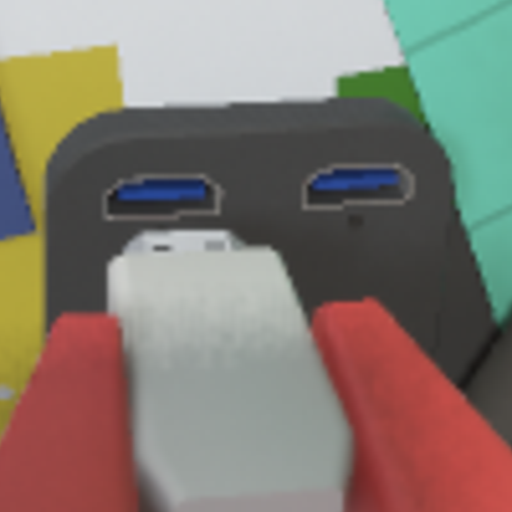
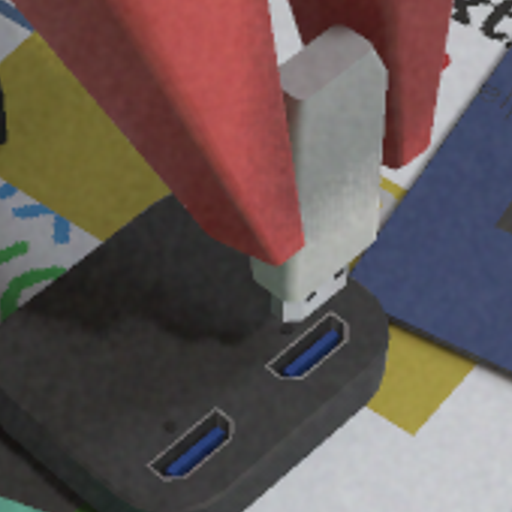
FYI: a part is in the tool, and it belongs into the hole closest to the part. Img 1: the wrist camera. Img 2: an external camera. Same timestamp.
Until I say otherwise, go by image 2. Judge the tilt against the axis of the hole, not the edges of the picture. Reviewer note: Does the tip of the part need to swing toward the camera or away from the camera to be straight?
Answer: The tip needs to swing 2° away from the camera.
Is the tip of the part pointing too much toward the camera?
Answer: Yes
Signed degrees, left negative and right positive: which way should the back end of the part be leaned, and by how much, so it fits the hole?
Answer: +2°
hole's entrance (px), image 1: (163, 196)
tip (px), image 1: (183, 246)
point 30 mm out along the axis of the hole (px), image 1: (194, 308)
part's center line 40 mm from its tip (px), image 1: (238, 454)
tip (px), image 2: (313, 295)
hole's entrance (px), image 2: (311, 349)
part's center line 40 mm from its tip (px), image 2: (319, 111)
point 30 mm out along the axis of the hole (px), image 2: (323, 229)
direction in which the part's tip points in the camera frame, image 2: [0.08, 0.60, 0.79]
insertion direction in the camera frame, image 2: [0.05, 0.58, 0.81]
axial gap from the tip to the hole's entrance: 14.7 mm
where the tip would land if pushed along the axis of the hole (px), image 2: (308, 351)
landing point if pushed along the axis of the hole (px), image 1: (168, 197)
